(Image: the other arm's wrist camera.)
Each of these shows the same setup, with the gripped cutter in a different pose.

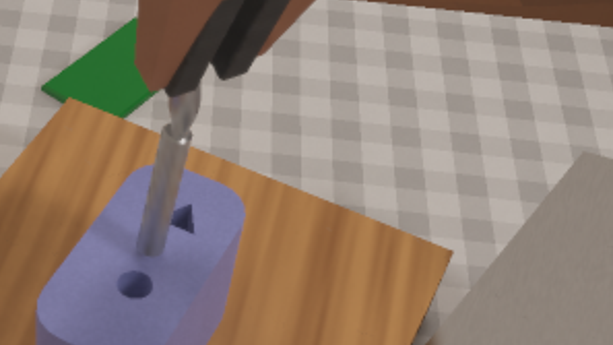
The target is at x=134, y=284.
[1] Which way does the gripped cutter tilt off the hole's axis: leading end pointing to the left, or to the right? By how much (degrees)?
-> Left, 4°
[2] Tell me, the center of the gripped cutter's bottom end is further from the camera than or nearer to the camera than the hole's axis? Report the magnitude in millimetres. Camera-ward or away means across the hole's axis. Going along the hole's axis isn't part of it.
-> Further, 7.4 mm
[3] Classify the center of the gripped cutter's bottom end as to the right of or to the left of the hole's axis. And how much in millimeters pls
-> Right, 1.8 mm
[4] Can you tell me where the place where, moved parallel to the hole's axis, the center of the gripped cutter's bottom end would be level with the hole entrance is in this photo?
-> x=149, y=254

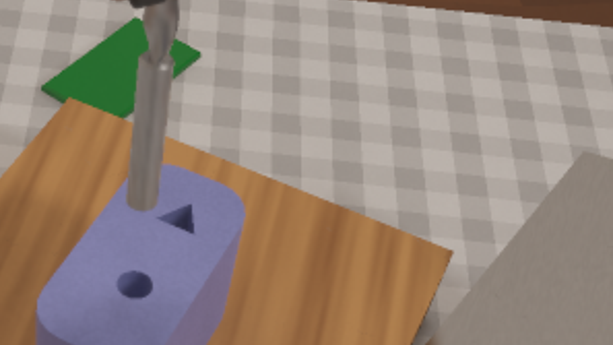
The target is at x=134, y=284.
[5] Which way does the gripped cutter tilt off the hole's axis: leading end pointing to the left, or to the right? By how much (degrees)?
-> Right, 1°
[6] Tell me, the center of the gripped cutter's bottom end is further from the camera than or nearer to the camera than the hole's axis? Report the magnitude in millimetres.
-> Nearer, 1.2 mm
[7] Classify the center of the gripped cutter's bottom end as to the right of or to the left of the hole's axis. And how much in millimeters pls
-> Left, 0.5 mm
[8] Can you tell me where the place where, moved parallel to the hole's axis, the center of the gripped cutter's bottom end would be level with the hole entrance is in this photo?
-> x=131, y=289

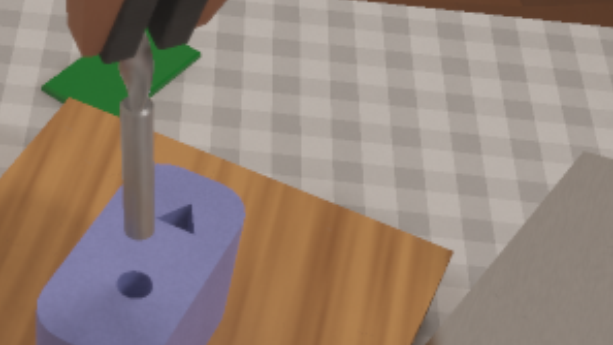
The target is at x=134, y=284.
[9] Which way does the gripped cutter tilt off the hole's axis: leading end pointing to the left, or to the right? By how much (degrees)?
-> Right, 6°
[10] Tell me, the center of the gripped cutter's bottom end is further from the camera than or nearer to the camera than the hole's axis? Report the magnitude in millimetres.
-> Further, 0.5 mm
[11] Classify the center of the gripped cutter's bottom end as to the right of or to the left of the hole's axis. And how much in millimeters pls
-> Left, 0.3 mm
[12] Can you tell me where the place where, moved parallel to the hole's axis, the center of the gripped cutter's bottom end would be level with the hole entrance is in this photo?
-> x=133, y=282

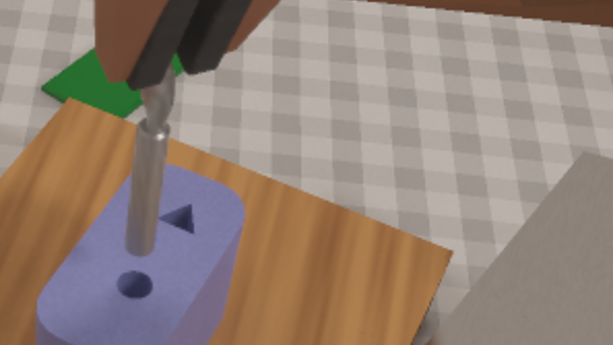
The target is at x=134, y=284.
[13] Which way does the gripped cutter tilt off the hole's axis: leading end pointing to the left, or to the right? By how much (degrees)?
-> 0°
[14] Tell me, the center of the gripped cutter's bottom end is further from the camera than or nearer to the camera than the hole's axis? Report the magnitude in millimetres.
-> 0.0 mm
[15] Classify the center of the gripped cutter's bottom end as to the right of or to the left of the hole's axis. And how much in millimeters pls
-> 0.0 mm
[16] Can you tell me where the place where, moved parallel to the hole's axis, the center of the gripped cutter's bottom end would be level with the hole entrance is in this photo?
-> x=134, y=284

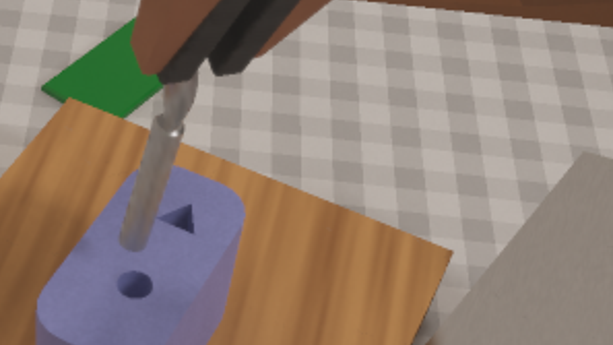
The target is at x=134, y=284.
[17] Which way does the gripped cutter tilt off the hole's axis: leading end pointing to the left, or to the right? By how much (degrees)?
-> Left, 8°
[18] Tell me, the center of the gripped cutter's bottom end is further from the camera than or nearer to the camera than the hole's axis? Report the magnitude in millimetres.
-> Further, 2.2 mm
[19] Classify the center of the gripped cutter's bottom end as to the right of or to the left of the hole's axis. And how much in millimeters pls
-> Left, 1.2 mm
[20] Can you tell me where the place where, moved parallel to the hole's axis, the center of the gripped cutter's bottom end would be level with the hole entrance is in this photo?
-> x=128, y=274

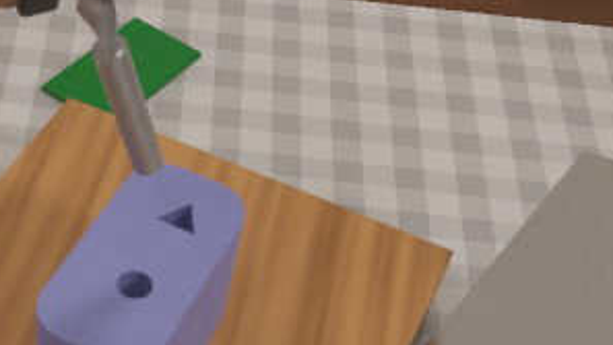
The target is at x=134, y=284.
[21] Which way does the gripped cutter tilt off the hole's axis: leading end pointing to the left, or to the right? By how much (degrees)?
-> Right, 16°
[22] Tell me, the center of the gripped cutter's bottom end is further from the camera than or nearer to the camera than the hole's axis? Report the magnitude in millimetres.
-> Further, 1.3 mm
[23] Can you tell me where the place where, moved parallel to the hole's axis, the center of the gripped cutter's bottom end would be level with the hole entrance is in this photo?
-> x=134, y=278

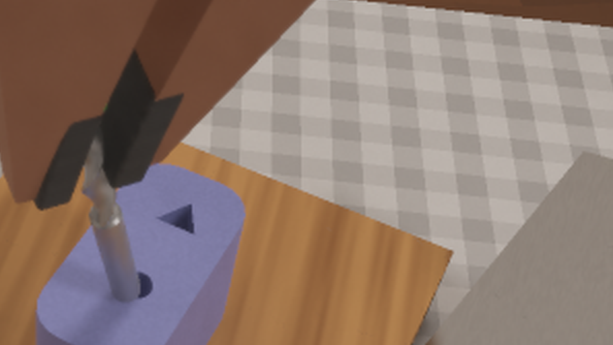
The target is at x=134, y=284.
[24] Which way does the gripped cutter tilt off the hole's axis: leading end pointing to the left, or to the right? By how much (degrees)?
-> Right, 10°
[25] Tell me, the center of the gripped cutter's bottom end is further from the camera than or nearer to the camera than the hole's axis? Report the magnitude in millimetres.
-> Nearer, 2.2 mm
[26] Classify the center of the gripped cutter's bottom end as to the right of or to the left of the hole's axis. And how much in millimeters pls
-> Left, 1.3 mm
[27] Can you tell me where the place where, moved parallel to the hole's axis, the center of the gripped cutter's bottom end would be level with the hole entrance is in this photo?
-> x=126, y=293
